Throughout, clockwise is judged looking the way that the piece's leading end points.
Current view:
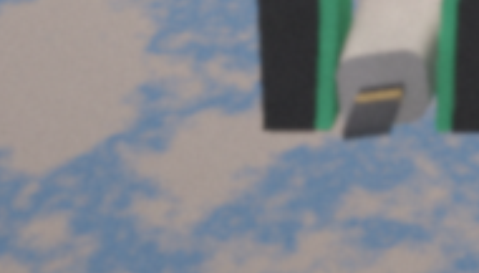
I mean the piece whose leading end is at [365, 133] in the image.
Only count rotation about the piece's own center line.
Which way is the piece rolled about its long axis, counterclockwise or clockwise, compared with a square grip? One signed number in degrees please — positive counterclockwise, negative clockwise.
-8.7
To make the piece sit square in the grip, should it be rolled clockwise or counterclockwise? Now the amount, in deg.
counterclockwise, 8.7°
